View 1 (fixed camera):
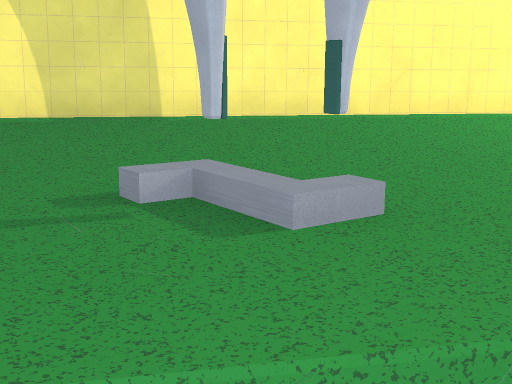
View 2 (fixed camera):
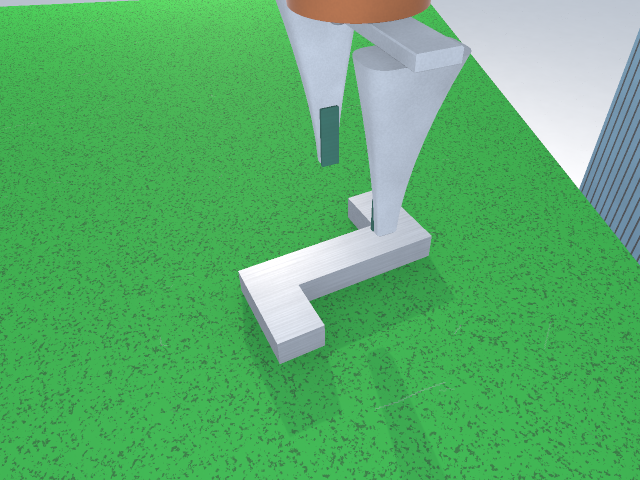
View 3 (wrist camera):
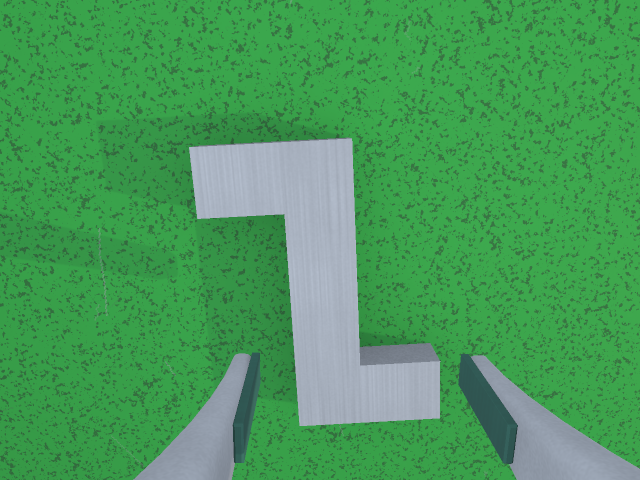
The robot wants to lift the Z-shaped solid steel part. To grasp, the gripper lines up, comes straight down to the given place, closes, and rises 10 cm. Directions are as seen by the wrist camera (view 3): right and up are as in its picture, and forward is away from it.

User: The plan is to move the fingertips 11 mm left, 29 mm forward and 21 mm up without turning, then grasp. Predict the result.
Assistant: It's held firmly, and lifts cleanly.

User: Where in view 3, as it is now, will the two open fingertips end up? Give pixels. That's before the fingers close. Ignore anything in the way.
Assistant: (240, 285) and (404, 287)
